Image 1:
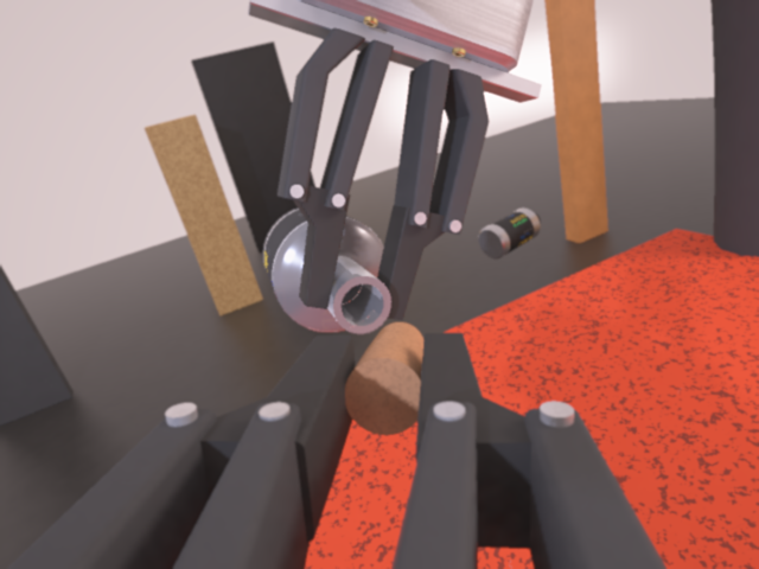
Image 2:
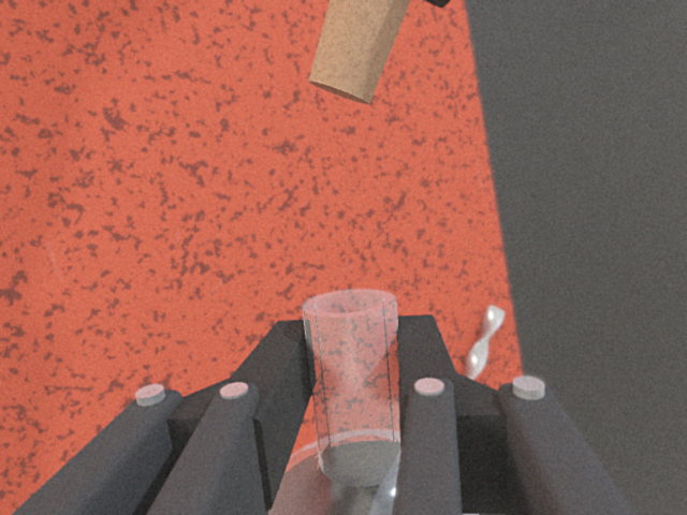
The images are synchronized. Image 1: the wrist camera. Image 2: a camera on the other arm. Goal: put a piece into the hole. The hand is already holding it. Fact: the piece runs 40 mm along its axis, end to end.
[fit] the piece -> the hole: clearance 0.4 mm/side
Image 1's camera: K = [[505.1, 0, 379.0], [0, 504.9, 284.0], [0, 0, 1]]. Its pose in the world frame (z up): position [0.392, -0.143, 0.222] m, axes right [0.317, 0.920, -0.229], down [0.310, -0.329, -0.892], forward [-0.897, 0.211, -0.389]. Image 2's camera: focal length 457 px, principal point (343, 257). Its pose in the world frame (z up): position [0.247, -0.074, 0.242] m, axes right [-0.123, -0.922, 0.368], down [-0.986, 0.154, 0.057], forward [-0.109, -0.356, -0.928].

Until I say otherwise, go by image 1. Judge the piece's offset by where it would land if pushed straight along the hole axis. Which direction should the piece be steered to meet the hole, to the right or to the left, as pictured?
It should be steered to the right.
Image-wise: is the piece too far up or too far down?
Too far up
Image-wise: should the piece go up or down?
Down
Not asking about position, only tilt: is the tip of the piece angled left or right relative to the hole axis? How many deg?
24° right
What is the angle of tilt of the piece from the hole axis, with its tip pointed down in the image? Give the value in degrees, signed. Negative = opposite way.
6
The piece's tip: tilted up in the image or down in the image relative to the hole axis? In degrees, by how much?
6° down
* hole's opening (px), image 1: (362, 305)
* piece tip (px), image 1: (400, 346)
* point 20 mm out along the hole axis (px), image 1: (378, 321)
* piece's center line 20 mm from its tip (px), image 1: (393, 367)
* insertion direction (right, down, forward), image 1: [-0.30, -0.23, 0.93]
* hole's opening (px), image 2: (348, 301)
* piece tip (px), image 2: (339, 93)
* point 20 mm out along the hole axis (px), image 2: (341, 217)
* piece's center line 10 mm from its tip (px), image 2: (354, 45)
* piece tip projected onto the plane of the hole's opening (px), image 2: (357, 302)
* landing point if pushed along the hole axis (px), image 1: (357, 302)
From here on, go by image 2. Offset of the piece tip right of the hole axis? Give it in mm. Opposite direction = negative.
2.0
